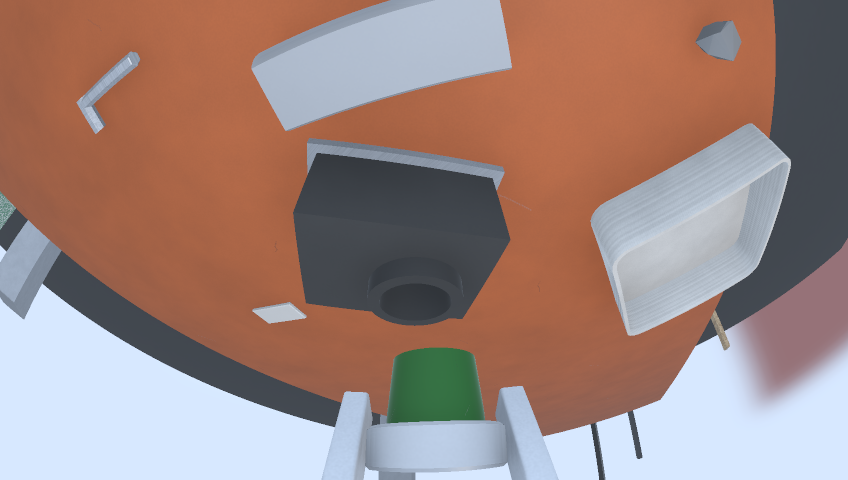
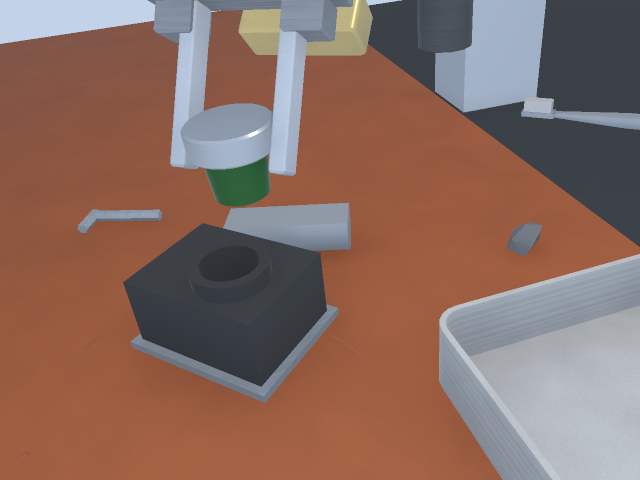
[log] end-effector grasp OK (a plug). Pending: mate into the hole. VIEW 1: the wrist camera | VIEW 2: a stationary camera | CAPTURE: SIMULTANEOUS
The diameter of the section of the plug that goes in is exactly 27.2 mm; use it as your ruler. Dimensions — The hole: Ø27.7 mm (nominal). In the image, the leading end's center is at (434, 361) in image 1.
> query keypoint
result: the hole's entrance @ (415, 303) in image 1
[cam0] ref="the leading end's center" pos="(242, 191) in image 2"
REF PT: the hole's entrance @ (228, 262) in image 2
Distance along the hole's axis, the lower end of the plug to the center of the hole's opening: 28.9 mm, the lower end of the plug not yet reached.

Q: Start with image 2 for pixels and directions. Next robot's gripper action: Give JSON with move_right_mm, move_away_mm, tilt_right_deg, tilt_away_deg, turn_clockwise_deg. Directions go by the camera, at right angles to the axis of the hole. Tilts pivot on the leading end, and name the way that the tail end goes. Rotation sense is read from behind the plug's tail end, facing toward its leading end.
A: {"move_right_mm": -12.2, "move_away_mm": -8.7, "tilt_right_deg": 2, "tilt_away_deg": 2, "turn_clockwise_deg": 0}
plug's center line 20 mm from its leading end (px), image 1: (435, 426)
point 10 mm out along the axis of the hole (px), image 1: (415, 327)
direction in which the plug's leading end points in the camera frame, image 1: [0.00, -0.76, 0.65]
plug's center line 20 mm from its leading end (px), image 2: (233, 150)
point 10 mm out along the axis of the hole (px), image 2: (224, 244)
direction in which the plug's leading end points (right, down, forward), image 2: [0.12, 0.81, 0.57]
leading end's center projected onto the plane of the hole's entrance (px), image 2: (253, 247)
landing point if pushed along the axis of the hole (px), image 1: (431, 283)
